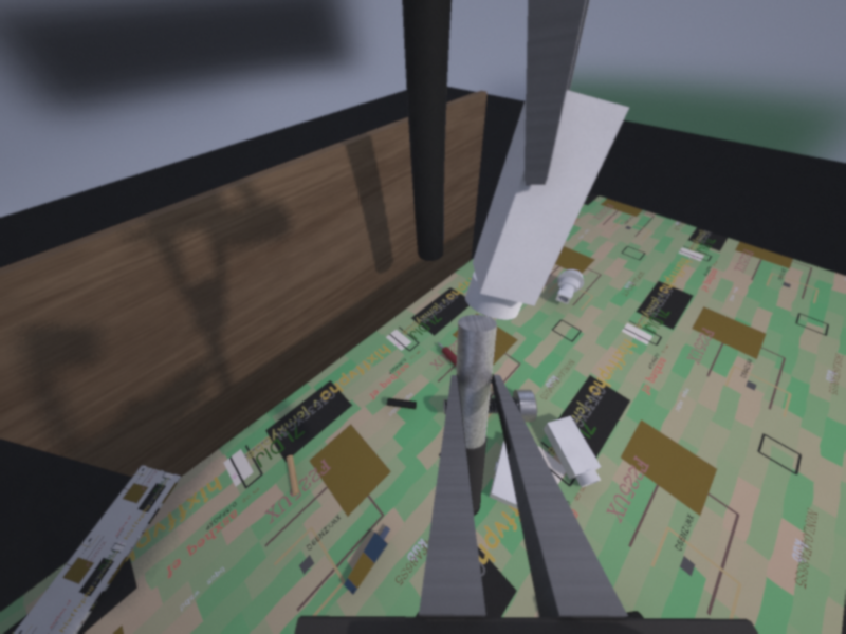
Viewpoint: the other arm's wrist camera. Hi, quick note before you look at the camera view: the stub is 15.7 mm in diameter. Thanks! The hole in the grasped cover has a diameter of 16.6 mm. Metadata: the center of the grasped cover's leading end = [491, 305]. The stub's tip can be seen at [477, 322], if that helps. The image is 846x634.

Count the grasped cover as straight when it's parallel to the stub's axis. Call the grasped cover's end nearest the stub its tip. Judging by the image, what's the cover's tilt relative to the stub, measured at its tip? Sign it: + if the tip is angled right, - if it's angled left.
-15°
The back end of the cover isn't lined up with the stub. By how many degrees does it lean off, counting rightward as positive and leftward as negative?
+15°
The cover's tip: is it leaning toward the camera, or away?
away
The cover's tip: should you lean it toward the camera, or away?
toward
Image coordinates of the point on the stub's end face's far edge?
[478, 314]
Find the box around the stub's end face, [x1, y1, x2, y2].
[458, 314, 496, 331]
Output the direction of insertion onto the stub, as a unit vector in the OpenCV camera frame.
[0.02, 0.91, 0.42]
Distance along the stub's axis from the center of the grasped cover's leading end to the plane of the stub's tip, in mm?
8.0 mm
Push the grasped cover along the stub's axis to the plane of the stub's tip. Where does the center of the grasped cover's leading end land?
[489, 323]
